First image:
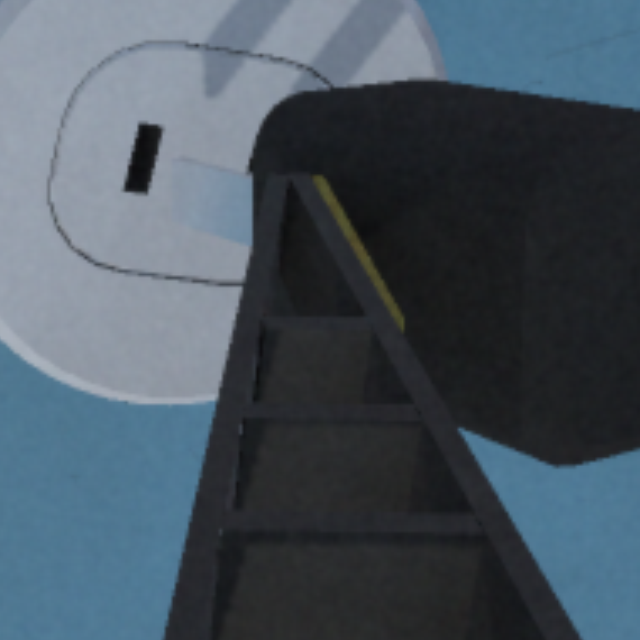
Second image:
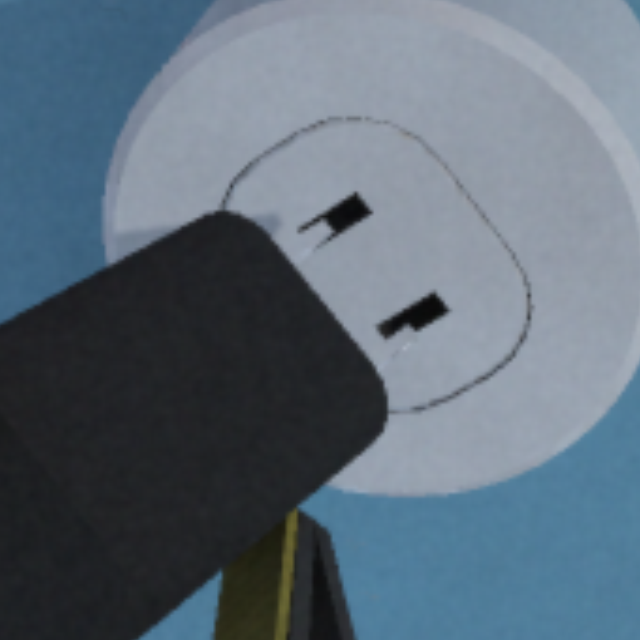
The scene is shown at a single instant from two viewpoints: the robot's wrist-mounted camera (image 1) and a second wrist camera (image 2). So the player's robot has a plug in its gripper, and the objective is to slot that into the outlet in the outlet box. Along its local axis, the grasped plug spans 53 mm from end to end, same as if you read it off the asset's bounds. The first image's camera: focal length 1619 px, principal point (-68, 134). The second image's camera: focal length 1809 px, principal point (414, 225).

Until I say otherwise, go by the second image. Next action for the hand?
Swing the plug's back end 19° right, pivoting on its leading end. Twist it 10° clockwise, as seen from its back end. Shift the plug 1.0 mm right. Then guide it straight in.

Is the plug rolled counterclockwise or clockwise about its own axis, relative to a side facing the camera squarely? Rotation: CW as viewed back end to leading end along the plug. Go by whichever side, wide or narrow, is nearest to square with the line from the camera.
counterclockwise
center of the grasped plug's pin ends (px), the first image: (228, 181)
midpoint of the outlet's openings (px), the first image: (201, 167)
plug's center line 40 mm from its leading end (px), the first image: (536, 263)
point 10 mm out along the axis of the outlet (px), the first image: (232, 200)
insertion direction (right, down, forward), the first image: [-0.15, -0.31, 0.94]
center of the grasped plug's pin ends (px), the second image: (352, 294)
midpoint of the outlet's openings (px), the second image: (373, 270)
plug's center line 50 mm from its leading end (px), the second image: (9, 528)
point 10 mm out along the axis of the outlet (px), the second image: (354, 319)
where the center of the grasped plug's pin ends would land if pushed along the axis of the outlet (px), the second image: (363, 267)
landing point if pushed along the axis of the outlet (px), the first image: (210, 162)
